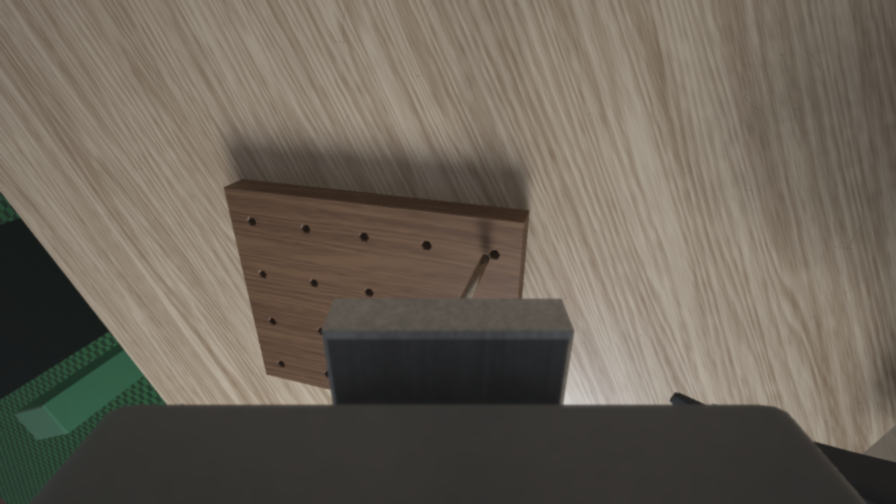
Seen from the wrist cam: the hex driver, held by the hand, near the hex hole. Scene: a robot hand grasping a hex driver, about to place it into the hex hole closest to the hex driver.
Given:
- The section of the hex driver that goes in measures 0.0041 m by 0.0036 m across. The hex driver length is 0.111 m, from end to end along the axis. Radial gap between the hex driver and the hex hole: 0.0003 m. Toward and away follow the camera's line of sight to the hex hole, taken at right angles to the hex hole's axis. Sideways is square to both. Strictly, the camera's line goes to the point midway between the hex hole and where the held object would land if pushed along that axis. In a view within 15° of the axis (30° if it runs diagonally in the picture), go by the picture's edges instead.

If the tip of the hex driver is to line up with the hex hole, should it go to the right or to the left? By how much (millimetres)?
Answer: 3 mm right
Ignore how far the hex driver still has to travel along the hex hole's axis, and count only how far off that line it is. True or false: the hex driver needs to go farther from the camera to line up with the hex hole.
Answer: False
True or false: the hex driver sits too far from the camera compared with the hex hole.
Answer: True
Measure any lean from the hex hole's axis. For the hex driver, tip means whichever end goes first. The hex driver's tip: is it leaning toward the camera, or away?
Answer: away
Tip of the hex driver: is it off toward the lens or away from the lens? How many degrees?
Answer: Away from the lens, 2.0°
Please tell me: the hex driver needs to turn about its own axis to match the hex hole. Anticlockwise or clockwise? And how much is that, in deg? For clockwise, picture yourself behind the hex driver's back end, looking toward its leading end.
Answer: Can't tell exactly from this view: somewhere between 5.0° clockwise and 24.0° anticlockwise. I'd look again from closer, or from another side.
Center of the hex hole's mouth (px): (494, 254)
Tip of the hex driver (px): (485, 257)
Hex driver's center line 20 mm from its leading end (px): (475, 279)
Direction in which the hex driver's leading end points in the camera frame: [0.27, -0.41, 0.87]
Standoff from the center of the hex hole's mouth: 2 mm
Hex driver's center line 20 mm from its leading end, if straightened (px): (474, 280)
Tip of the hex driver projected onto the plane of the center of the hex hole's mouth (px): (486, 255)
